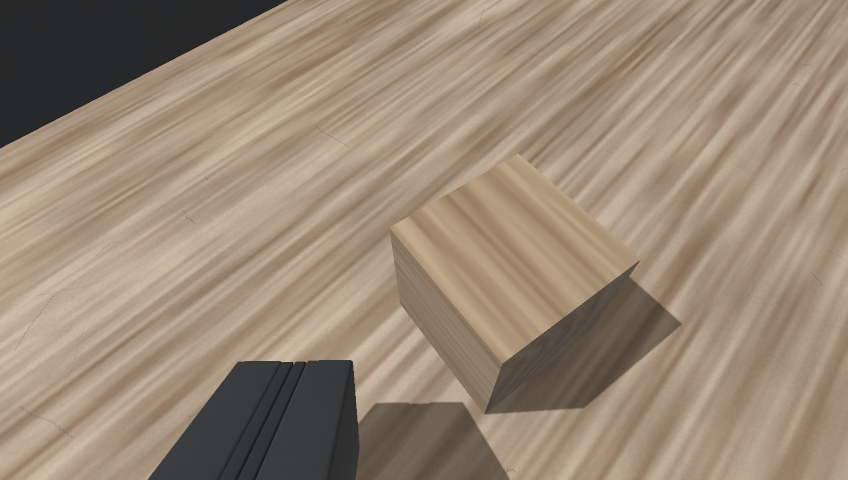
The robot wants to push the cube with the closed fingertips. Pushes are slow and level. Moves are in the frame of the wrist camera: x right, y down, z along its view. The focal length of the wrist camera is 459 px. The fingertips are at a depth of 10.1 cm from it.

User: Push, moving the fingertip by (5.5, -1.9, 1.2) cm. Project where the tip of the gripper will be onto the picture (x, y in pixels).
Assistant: (538, 310)

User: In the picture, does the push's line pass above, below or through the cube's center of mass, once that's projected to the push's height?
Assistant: Below it

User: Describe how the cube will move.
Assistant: It slides, and turns counterclockwise by about 50° (seen from above).

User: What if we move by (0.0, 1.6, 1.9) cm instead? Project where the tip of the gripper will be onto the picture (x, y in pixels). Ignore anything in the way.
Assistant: (319, 443)

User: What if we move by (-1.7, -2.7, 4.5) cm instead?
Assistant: (286, 269)
